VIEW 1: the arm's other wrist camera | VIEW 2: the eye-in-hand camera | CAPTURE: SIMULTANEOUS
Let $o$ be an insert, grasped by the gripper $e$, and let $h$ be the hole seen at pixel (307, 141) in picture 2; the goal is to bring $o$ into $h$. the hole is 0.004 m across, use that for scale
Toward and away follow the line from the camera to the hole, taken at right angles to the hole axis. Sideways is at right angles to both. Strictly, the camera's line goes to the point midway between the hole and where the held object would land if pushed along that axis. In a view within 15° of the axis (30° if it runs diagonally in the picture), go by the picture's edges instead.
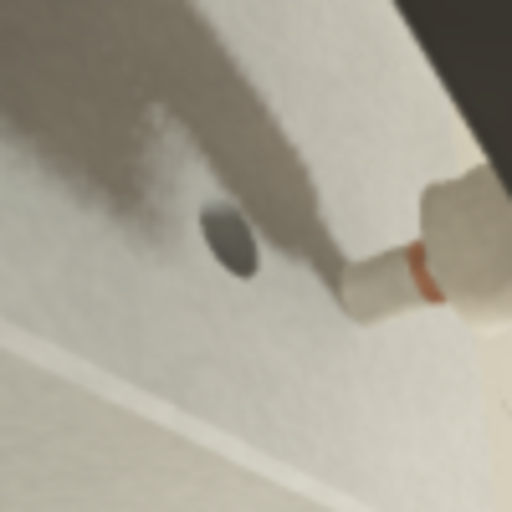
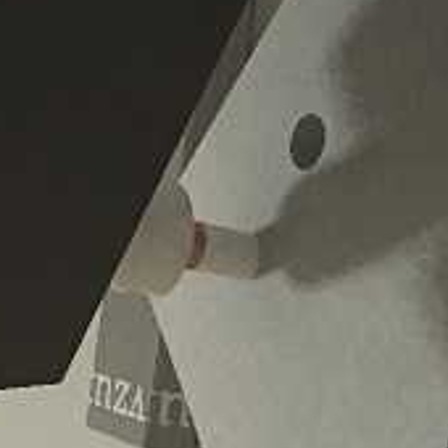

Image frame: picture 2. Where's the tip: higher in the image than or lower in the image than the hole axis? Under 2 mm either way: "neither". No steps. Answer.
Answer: lower

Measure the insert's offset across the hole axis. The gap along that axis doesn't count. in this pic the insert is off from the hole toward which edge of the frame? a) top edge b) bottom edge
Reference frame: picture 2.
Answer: b

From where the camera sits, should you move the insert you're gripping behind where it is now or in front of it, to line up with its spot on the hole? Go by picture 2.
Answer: In front
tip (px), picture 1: [358, 297]
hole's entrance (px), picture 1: [229, 237]
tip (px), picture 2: [247, 256]
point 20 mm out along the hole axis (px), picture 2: [36, 78]
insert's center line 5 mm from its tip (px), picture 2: [187, 244]
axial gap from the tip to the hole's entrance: 0.2 mm
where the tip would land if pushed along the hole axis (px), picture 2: [250, 257]
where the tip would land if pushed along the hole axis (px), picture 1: [355, 298]
